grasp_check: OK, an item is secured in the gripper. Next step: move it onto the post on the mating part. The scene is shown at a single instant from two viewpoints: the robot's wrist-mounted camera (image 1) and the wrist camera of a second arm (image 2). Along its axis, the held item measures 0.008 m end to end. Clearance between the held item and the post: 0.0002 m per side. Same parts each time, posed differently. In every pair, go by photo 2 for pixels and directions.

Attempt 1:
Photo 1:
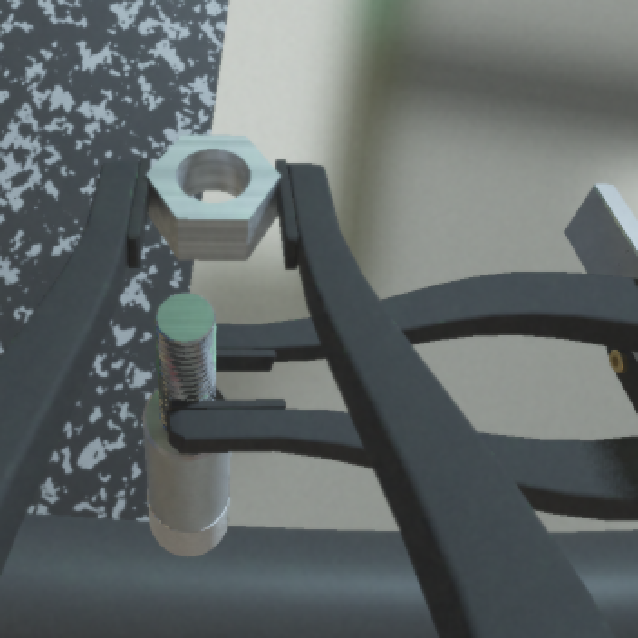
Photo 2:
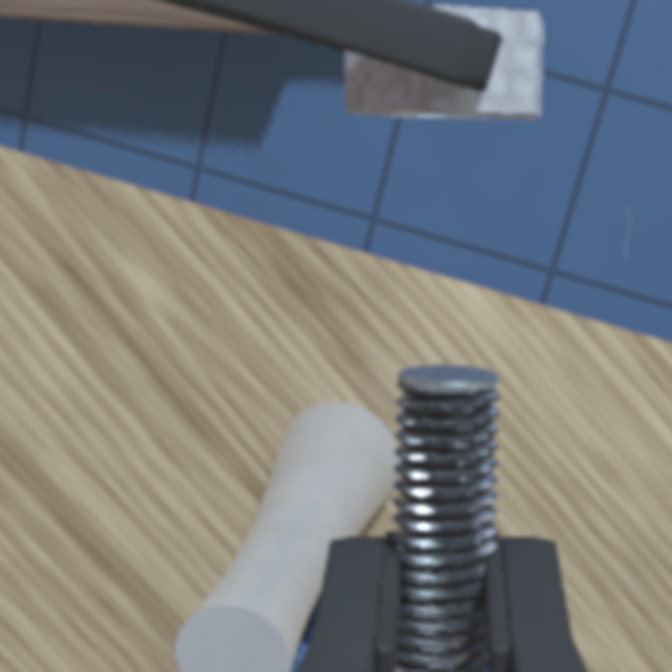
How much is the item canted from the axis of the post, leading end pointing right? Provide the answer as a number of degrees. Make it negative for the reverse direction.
0.0
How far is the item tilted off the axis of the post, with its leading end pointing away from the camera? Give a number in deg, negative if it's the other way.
0.0
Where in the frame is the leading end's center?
(445, 116)

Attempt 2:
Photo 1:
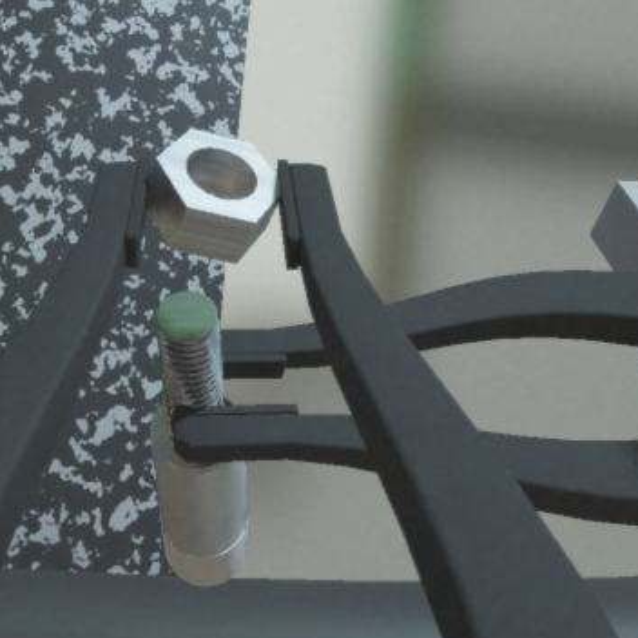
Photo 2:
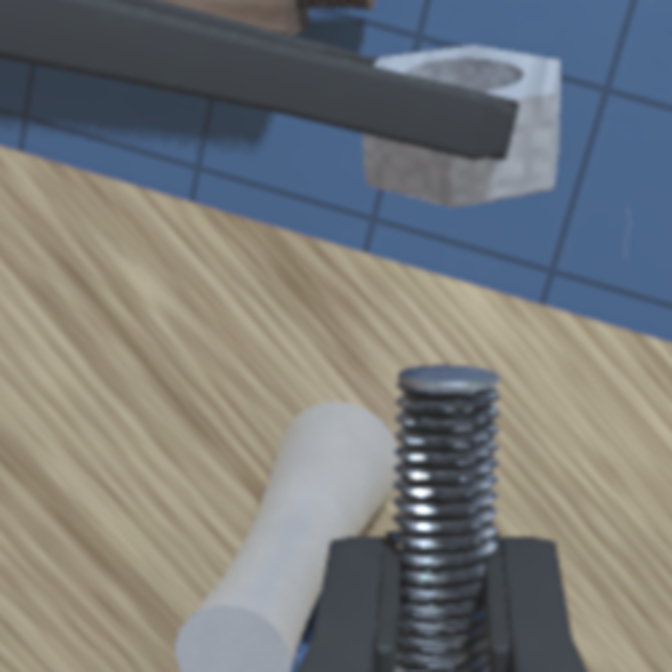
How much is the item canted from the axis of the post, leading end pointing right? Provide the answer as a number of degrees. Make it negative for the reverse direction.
2.4
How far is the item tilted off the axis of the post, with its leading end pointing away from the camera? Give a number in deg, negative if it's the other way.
19.3
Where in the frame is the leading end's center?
(464, 169)

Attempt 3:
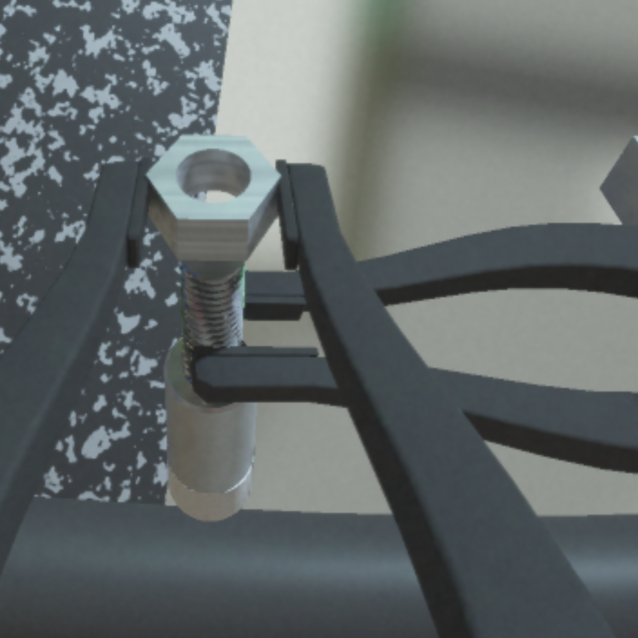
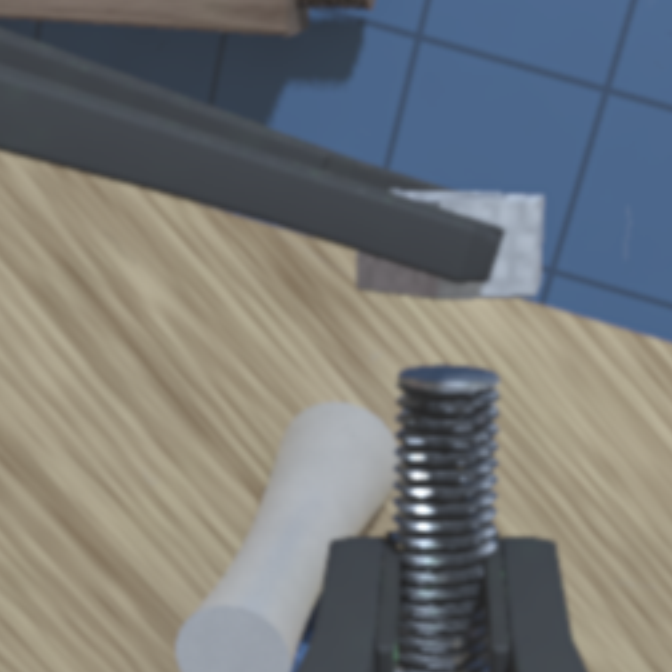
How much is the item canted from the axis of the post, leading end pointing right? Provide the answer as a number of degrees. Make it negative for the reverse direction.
0.0
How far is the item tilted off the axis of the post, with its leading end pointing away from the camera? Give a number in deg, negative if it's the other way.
0.0
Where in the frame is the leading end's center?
(450, 288)
